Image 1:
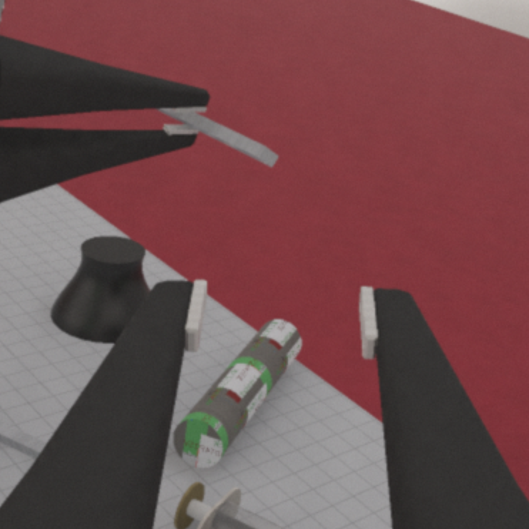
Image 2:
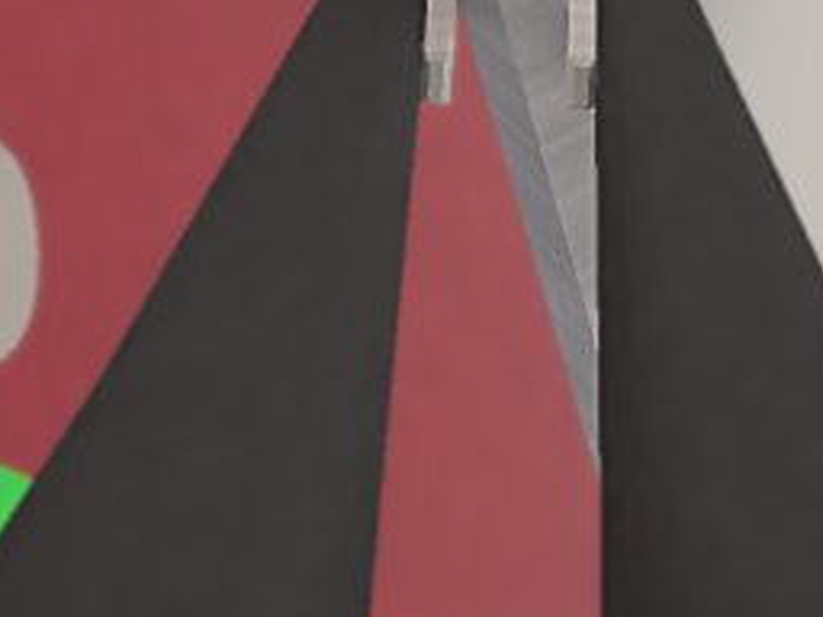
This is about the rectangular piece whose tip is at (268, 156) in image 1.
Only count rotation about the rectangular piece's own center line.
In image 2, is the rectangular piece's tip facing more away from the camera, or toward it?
Away
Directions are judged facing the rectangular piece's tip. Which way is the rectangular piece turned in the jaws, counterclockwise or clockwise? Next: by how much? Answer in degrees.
Clockwise, 30°
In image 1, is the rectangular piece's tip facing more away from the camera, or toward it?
Toward
